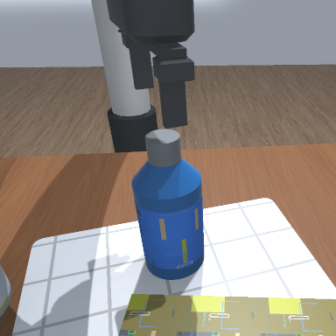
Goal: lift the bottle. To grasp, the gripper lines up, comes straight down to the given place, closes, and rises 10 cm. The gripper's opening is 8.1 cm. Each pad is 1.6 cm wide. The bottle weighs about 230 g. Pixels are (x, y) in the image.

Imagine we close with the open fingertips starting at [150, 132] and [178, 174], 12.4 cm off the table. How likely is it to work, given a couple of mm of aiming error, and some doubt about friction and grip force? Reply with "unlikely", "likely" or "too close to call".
likely
